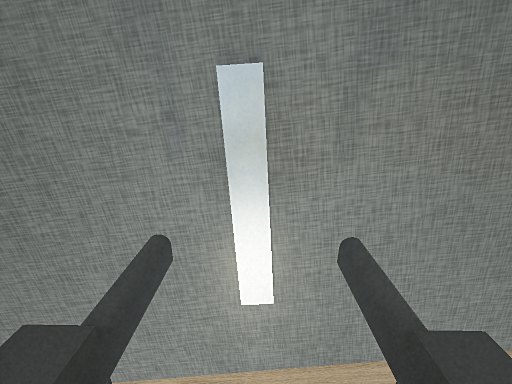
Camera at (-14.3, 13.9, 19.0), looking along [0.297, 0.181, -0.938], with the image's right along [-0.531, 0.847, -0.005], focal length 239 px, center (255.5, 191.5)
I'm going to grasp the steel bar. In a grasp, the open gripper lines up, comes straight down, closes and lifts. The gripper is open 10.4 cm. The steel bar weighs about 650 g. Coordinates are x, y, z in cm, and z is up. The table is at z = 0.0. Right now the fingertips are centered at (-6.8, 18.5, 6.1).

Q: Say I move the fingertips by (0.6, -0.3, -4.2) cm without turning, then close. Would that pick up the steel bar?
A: No.
